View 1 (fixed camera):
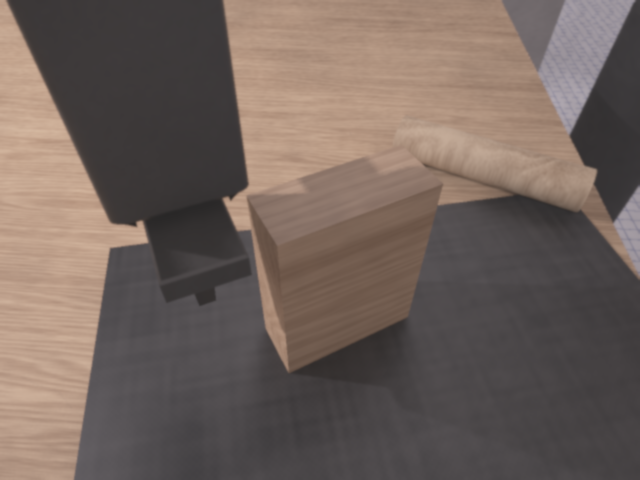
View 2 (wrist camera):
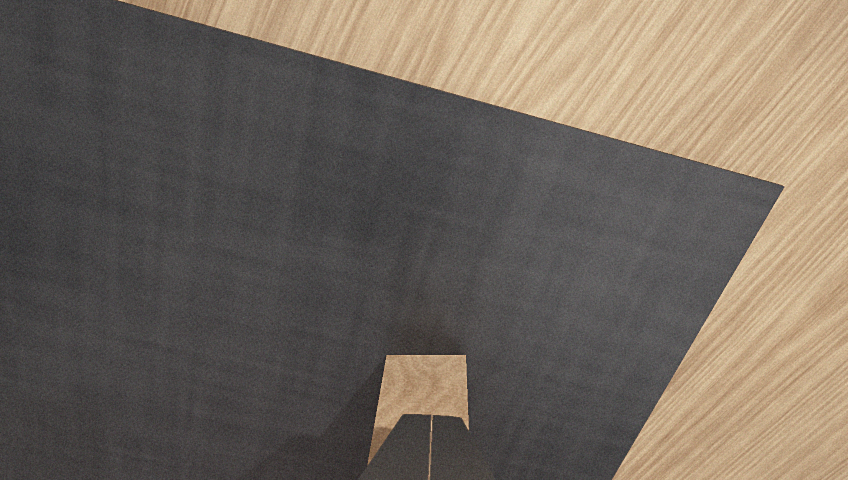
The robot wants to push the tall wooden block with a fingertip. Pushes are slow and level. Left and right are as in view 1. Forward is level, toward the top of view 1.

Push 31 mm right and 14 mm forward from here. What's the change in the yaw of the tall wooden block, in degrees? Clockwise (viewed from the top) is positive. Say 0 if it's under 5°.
0
